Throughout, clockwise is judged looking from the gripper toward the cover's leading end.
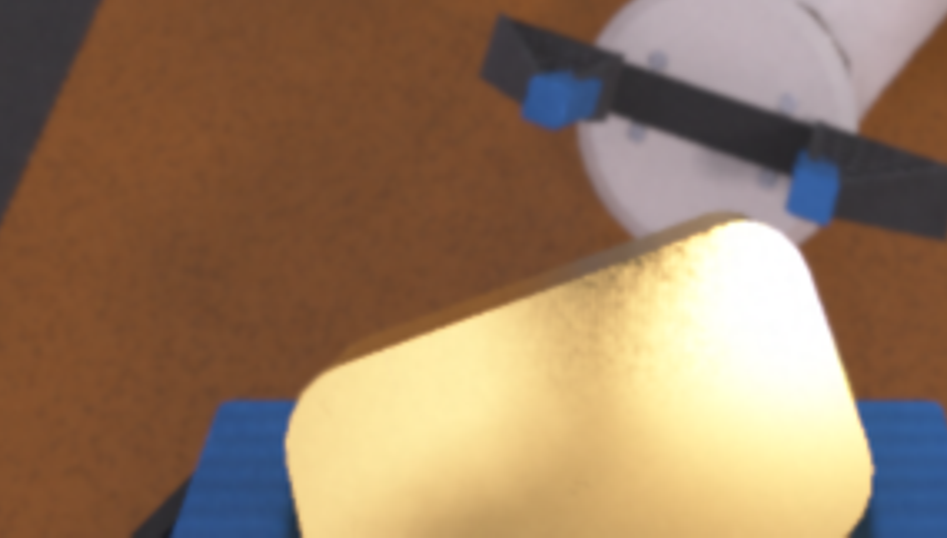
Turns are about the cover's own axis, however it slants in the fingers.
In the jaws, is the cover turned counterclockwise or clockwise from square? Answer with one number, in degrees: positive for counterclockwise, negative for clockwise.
19

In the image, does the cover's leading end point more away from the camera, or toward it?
Away
